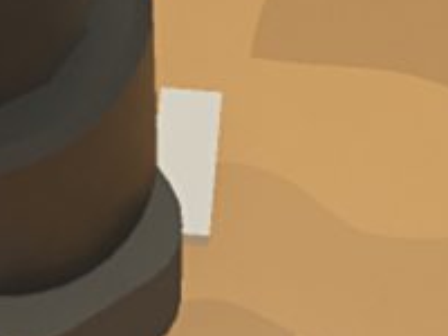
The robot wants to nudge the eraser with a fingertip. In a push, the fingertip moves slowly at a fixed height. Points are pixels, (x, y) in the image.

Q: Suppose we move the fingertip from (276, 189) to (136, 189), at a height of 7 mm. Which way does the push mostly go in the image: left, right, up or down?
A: left

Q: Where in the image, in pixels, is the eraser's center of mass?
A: (184, 166)

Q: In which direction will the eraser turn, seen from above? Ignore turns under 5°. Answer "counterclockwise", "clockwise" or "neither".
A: clockwise
